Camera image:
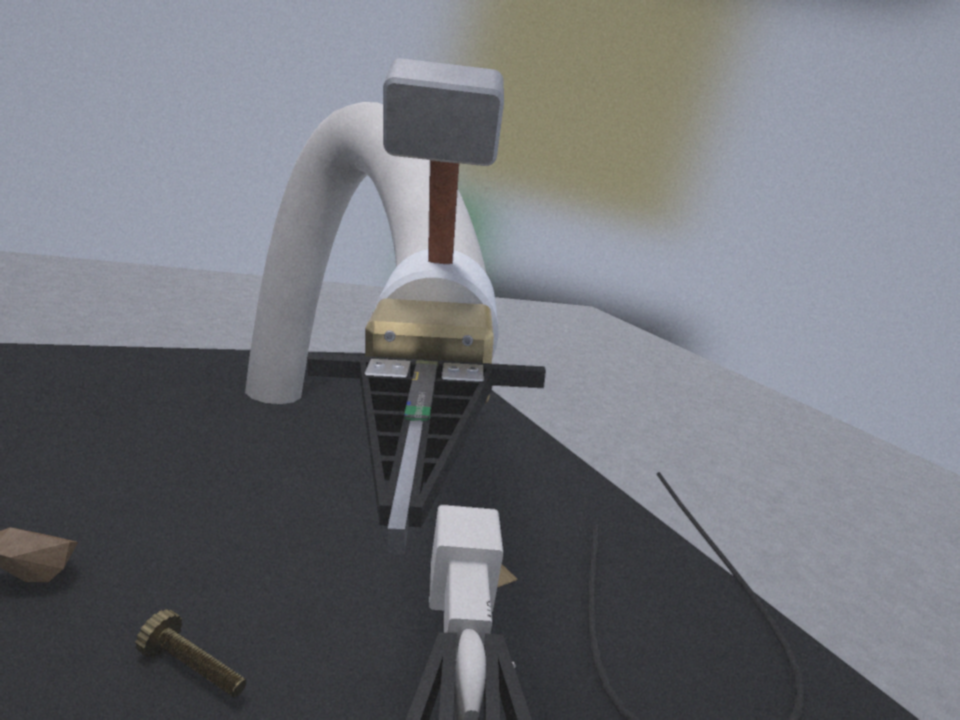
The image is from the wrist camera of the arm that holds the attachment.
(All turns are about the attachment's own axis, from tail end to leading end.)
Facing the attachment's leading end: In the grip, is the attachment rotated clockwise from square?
No
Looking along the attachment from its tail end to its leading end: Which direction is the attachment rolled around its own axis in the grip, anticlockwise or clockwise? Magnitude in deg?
Clockwise, 5 deg
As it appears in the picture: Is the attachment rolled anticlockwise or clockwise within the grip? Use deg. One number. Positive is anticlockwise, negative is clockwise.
-5
